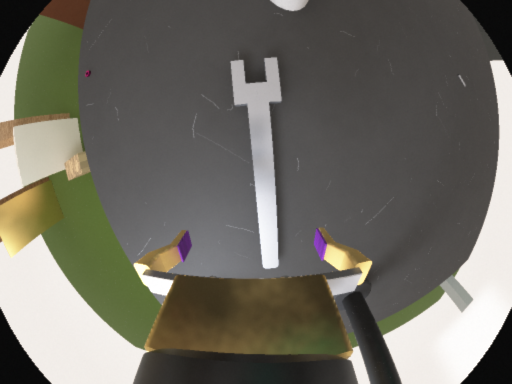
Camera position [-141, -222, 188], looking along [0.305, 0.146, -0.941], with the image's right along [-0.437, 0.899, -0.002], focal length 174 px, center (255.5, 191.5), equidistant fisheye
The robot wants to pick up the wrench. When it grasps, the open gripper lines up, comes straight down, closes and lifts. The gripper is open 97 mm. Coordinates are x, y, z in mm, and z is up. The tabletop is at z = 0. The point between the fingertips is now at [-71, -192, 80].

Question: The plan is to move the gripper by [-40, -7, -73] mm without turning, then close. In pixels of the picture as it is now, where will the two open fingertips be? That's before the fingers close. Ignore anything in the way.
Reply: [218, 168] and [308, 166]

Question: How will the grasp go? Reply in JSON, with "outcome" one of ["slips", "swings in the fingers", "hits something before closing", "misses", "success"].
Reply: {"outcome": "success"}

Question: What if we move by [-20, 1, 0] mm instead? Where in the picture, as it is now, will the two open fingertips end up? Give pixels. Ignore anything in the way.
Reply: [198, 219] and [330, 215]

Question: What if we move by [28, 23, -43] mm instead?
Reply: [216, 242] and [305, 240]

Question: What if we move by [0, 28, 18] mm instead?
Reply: [219, 267] and [348, 259]

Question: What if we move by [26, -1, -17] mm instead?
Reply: [188, 246] and [292, 246]

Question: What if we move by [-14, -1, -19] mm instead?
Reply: [200, 212] and [316, 209]

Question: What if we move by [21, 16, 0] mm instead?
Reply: [201, 262] and [315, 260]

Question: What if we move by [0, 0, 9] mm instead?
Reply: [186, 244] and [318, 242]

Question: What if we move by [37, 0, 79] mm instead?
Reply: [147, 342] and [308, 355]
